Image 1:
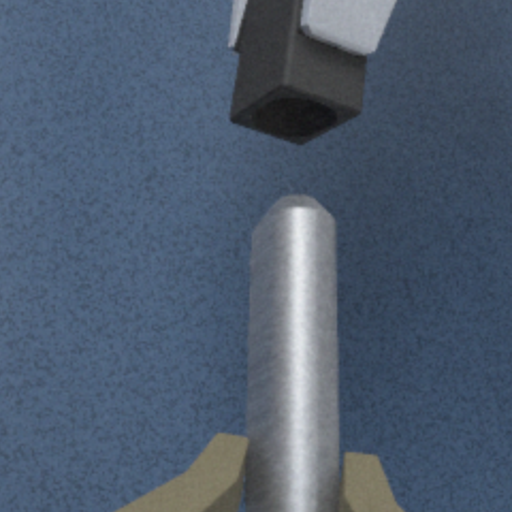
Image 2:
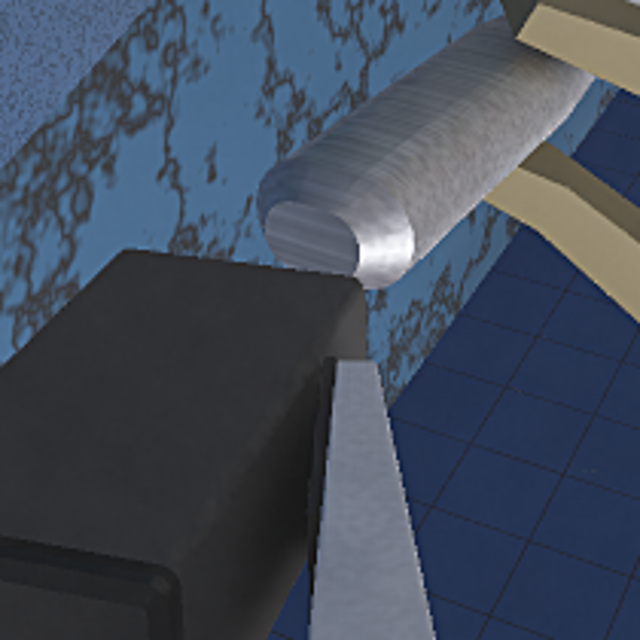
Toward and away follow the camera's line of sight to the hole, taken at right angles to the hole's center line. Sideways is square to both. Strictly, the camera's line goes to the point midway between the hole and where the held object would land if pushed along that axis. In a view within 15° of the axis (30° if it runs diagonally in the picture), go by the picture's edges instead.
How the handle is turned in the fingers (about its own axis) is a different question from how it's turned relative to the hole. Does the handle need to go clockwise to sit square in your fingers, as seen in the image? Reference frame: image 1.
No
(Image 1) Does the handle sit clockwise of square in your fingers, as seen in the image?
Yes
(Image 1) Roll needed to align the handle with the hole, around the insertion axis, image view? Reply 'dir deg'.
cw 5.3
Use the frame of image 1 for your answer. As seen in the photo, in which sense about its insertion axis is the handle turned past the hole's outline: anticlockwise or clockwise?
anticlockwise
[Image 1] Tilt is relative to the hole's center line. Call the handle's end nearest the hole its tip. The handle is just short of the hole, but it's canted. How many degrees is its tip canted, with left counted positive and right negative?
+6.0°
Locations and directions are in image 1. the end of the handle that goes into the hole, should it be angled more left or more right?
right
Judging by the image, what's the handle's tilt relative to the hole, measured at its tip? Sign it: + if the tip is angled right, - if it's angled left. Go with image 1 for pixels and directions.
-6.0°
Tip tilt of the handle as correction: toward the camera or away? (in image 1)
As correction, the tip should be tilted 9.5° toward the camera.
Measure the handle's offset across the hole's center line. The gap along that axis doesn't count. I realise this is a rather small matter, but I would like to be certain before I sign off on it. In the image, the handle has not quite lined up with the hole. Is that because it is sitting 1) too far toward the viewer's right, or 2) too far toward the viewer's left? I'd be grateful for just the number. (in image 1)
1
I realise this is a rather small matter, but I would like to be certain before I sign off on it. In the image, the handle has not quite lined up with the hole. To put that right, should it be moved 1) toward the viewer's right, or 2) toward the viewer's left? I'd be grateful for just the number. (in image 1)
2
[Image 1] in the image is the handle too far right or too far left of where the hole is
too far right
